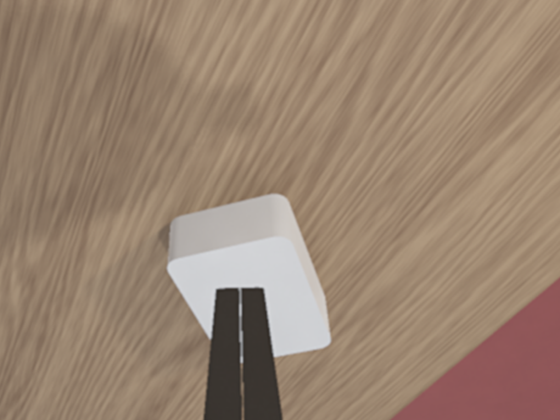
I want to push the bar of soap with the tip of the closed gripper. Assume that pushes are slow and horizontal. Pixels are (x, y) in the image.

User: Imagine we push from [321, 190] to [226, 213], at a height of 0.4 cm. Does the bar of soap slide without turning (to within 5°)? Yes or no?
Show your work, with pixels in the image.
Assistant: In the image, it goes mostly left.
The center of mass is at [253, 285]. Projected to the push's height, it's at [252, 271].
The push's line passes above the center of mass.
Pushing left, above the center of mass, turns it counterclockwise.
Answer: No
